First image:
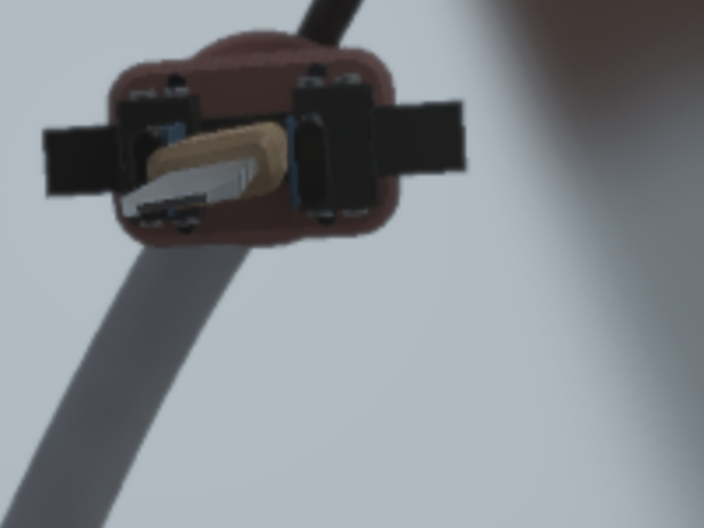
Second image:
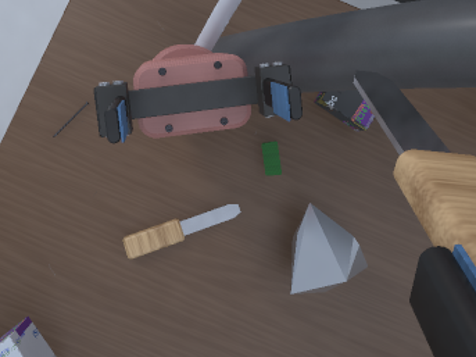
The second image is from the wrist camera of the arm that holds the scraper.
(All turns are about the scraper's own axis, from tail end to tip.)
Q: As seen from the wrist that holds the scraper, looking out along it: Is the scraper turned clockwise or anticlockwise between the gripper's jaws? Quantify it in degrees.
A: 7° clockwise
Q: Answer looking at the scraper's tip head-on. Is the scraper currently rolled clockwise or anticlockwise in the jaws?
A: Anticlockwise
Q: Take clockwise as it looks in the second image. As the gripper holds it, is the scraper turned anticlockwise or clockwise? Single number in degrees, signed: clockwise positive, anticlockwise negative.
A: 7
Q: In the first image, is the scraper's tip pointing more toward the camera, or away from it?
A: Toward
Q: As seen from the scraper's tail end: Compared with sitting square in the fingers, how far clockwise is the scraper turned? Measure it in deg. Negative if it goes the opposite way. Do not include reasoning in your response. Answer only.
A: 7
